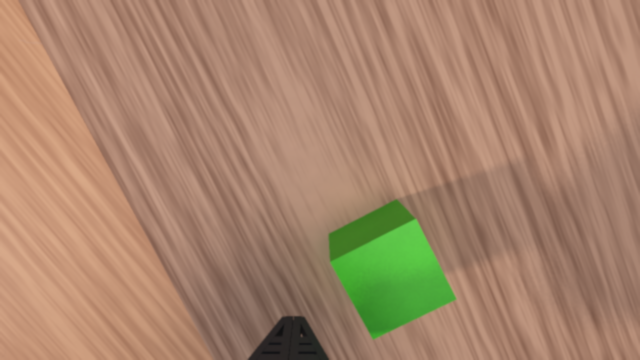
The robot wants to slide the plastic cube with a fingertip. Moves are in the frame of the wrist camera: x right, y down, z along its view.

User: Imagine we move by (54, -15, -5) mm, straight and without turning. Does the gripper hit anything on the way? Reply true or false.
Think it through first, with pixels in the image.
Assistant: Path of the gripper's tip: (293, 321) to (454, 282)
Height above the table: 24 mm to 27 mm
After 18 mm, a finger hits the plastic cube at (360, 314).
Answer: true

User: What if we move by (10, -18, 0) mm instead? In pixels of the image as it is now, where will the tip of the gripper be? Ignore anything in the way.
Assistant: (320, 270)

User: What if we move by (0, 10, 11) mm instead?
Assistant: (295, 336)

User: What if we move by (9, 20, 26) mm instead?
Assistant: (318, 344)
